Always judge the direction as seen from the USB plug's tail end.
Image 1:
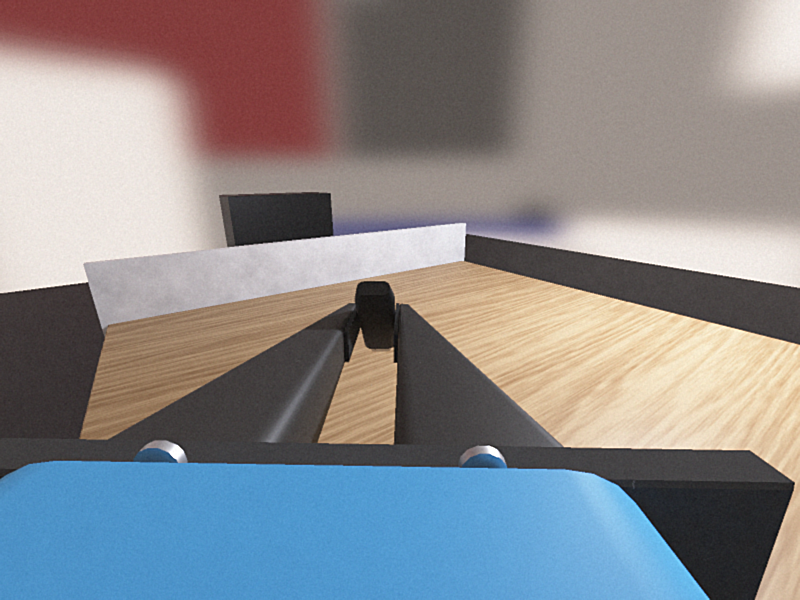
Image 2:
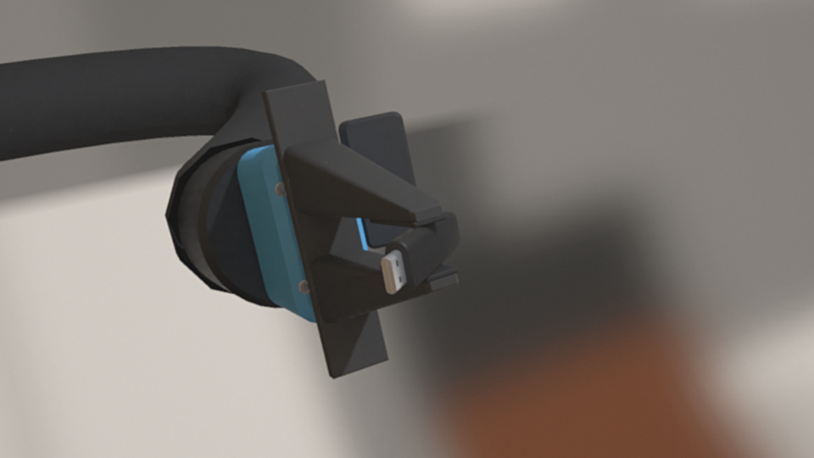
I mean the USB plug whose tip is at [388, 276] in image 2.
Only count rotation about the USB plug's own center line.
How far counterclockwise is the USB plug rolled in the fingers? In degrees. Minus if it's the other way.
2
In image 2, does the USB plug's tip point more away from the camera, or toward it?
Toward
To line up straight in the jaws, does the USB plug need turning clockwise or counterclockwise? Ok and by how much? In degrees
Clockwise, 2°
